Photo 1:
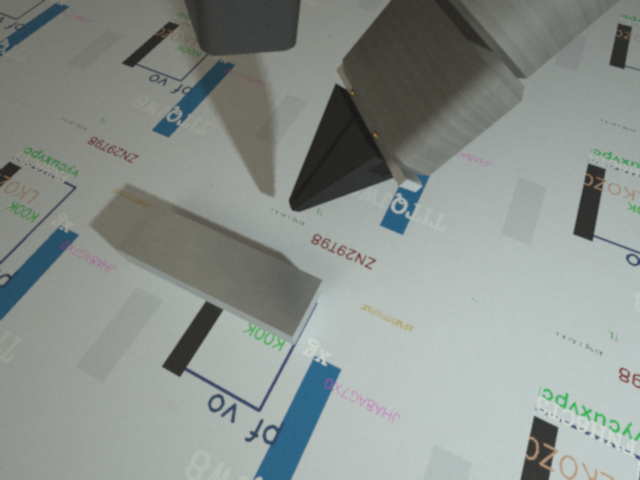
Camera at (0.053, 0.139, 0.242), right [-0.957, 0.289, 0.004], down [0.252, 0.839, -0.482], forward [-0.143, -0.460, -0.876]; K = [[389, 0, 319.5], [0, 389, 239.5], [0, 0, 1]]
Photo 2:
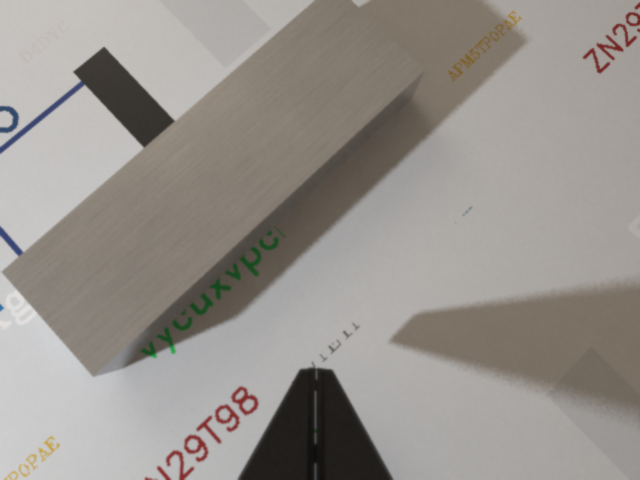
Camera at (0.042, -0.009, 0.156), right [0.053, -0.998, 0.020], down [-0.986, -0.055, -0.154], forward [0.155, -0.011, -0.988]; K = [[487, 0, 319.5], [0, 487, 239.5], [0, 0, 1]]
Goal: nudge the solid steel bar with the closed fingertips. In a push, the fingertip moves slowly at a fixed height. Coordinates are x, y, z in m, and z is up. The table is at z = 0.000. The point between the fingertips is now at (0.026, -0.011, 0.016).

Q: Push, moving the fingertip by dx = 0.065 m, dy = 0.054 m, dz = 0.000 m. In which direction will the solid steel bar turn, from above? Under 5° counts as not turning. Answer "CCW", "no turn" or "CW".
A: CW

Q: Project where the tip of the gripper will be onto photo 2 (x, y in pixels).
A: (148, 143)

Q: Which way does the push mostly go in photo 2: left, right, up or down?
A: up

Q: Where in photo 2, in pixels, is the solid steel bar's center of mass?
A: (227, 176)

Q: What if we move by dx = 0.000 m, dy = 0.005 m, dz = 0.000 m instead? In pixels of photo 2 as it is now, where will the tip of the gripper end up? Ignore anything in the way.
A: (299, 374)

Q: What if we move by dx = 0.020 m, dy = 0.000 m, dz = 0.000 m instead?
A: (319, 303)

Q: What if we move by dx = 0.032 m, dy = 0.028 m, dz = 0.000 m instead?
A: (225, 256)

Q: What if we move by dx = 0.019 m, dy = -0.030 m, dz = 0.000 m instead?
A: (424, 312)

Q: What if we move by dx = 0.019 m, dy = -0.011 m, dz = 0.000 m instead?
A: (357, 309)
